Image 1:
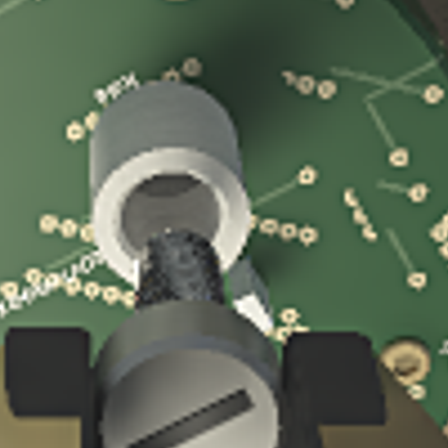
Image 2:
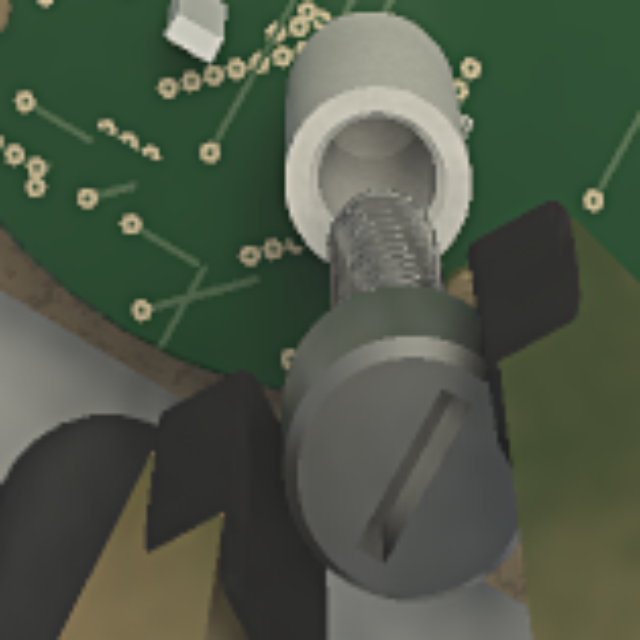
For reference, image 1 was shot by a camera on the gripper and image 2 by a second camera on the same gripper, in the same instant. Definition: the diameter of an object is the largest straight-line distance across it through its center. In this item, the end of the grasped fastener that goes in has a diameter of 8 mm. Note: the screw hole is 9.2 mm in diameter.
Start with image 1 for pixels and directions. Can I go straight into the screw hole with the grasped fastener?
Yes. It's lined up and straight, so guide it straight in.
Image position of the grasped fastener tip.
[177, 269]
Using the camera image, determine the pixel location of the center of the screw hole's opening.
[171, 221]
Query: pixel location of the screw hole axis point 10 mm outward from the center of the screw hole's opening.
[176, 268]
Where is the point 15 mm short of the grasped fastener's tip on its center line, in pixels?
[183, 345]
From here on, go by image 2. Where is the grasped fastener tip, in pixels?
[381, 242]
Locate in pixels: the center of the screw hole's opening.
[377, 182]
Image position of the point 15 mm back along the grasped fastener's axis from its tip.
[396, 350]
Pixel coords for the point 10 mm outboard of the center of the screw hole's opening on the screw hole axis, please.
[382, 242]
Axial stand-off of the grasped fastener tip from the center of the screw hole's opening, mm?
10.0 mm
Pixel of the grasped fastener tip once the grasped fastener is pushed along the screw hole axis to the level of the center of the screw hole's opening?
[377, 182]
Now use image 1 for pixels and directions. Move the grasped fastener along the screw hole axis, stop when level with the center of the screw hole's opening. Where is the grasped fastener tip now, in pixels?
[171, 221]
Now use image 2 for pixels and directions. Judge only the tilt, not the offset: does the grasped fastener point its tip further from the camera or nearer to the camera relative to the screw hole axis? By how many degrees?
0.6° nearer
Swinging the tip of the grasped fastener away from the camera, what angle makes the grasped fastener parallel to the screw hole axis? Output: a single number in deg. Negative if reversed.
0.6
